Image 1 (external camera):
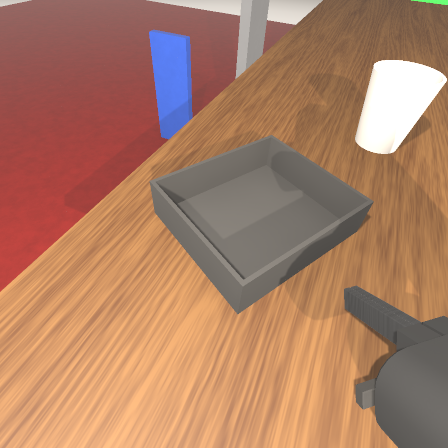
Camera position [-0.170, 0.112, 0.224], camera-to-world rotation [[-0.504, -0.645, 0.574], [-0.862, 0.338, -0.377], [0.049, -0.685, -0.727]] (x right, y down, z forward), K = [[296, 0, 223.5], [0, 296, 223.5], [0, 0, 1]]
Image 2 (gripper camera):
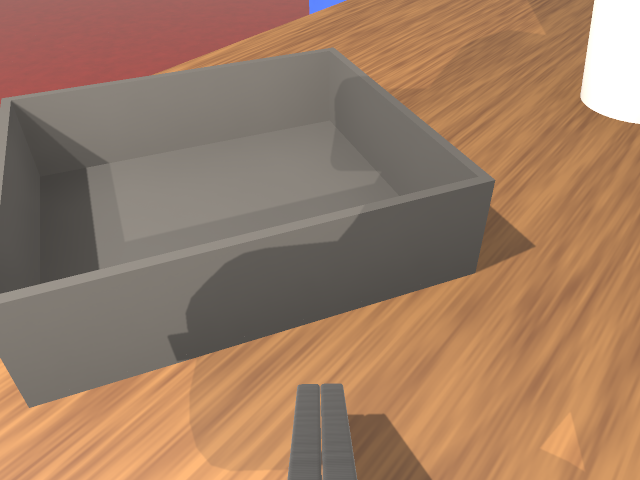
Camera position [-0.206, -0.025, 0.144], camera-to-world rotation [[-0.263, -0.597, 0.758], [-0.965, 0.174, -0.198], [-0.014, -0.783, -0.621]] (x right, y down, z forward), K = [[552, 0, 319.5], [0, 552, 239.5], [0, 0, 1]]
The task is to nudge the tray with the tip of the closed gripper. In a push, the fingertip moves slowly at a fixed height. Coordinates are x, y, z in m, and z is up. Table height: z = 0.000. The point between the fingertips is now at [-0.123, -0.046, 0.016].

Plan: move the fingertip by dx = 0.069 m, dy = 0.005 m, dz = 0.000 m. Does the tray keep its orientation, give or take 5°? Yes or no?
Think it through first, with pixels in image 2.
The push goes from [320, 416] to [255, 257].
In image 2, it goes mostly up.
The center of mass is at [224, 194]. Projected to the push's height, it's at [223, 190].
The push's line passes through the center of mass.
Pushing up, through the center of mass, slides it with almost no turn.
Answer: Yes

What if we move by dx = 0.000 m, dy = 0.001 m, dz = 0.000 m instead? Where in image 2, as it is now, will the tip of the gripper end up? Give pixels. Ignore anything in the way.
[317, 417]
